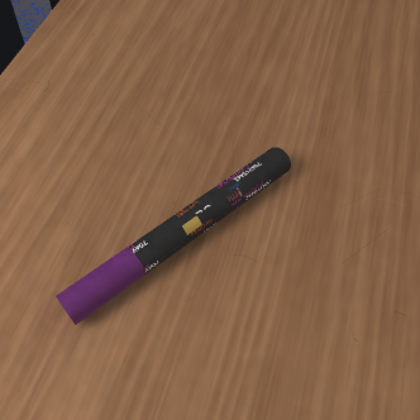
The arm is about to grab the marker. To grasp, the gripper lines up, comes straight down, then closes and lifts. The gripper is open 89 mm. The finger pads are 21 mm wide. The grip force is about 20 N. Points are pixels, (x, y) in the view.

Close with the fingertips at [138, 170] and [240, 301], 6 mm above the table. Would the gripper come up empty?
No
